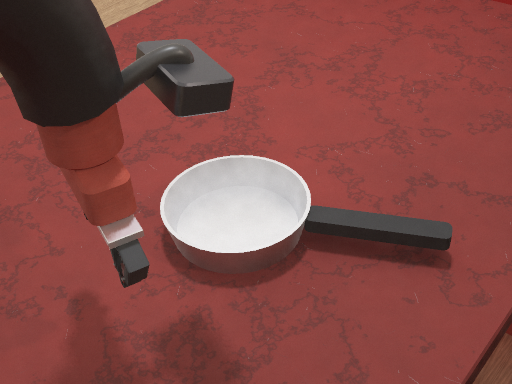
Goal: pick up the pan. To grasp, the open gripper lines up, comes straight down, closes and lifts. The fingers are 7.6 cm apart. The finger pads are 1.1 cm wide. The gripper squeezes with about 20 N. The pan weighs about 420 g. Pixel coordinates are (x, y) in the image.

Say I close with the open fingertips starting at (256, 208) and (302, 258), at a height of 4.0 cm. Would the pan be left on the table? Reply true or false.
true
